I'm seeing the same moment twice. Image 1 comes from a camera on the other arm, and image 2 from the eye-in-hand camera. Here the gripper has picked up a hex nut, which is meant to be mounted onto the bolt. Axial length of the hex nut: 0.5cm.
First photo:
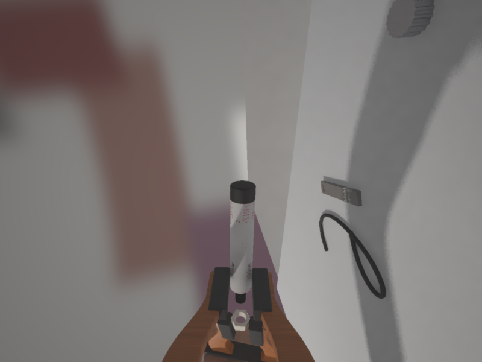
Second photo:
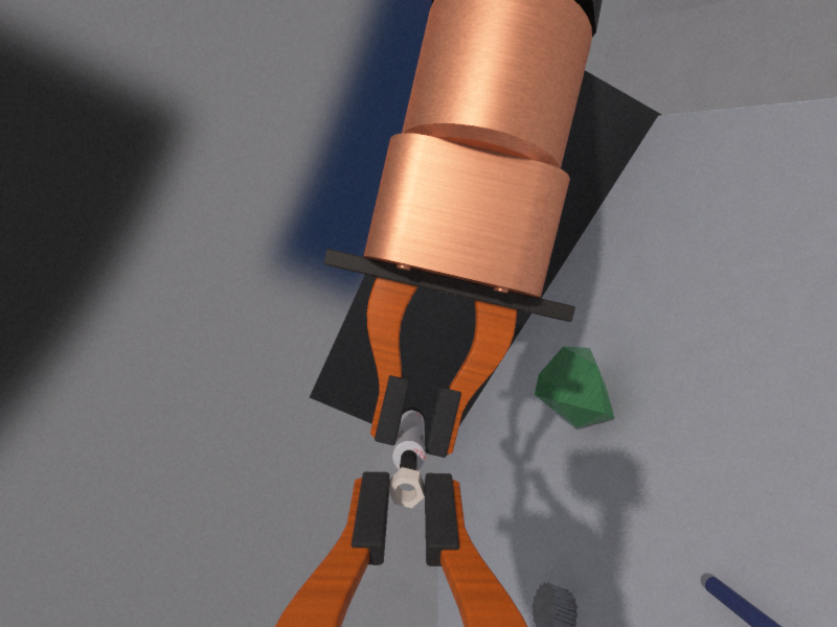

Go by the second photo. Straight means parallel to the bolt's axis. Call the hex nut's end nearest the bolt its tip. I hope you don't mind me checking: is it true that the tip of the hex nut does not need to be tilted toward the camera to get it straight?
Yes
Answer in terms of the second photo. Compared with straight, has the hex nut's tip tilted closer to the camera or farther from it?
Closer to the camera.
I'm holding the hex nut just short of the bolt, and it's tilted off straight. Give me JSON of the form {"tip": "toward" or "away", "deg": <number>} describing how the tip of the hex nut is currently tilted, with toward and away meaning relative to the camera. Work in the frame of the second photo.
{"tip": "toward", "deg": 16}
